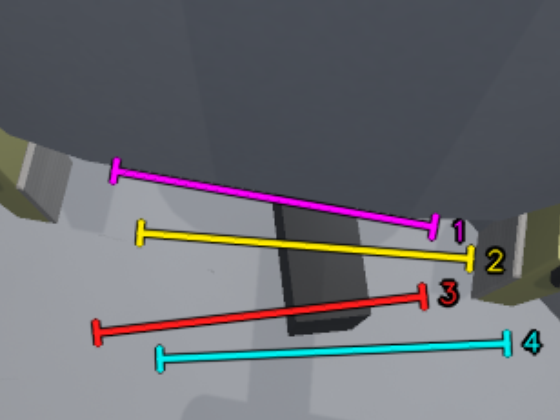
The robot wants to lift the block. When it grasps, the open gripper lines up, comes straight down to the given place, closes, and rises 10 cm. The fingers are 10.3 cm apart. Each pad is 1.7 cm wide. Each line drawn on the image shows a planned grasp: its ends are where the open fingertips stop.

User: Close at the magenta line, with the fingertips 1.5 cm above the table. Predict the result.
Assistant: It's held firmly, and lifts cleanly.
